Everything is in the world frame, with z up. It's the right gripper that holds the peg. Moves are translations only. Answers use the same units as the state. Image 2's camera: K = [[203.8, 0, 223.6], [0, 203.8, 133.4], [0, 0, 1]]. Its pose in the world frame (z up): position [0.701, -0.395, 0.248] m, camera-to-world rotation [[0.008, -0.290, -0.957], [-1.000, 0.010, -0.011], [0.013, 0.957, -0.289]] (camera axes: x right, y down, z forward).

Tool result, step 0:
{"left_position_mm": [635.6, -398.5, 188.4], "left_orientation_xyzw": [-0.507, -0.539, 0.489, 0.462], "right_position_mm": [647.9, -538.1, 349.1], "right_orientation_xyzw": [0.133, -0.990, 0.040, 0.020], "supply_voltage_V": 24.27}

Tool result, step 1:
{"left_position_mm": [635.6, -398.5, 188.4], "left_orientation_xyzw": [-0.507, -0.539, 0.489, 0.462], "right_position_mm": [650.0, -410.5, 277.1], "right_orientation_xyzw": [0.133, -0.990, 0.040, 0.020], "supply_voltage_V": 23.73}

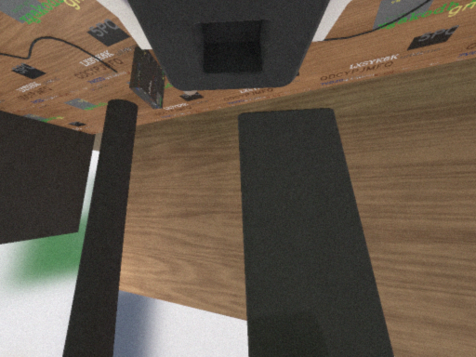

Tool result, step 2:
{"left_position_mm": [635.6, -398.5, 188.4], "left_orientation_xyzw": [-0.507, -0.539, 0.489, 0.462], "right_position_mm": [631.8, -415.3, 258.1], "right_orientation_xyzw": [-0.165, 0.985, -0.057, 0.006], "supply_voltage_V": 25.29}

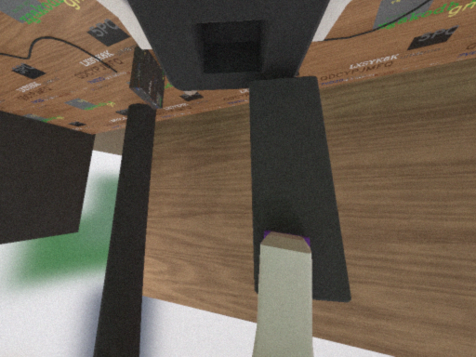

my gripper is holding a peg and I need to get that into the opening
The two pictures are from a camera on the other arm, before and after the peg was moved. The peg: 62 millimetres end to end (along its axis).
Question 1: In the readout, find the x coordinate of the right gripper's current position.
631.8 mm
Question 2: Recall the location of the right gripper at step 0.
[647.9, -538.1, 349.1]
